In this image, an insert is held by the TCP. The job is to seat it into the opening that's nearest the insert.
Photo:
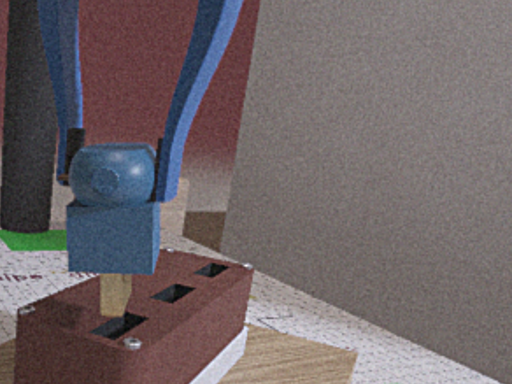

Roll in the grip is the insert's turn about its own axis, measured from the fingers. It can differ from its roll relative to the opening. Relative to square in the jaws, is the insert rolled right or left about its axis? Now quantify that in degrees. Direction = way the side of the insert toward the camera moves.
right, 20°
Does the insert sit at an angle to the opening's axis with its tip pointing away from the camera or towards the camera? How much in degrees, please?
away, 1°
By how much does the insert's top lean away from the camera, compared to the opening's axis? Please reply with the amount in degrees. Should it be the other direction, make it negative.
-1
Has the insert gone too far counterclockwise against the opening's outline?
Yes
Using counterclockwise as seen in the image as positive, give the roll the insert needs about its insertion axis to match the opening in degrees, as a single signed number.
-20
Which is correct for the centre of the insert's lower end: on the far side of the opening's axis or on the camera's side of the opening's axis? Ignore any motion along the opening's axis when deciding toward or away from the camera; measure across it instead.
camera's side
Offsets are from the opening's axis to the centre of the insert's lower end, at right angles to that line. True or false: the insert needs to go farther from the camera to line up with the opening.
True
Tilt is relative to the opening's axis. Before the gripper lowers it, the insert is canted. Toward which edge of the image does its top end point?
Left
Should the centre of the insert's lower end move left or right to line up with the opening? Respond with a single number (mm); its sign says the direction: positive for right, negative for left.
2.1
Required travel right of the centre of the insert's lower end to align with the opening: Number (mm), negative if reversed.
2.1
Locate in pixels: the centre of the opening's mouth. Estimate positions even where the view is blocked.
(120, 324)
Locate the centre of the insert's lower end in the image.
(117, 304)
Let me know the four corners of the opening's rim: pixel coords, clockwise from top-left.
(88, 332), (125, 311), (149, 318), (114, 340)
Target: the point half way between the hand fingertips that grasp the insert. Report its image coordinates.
(113, 192)
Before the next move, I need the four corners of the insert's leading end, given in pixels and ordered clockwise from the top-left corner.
(112, 292), (130, 293), (121, 316), (102, 315)
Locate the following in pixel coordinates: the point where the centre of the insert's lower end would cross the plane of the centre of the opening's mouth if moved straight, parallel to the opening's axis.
(114, 328)
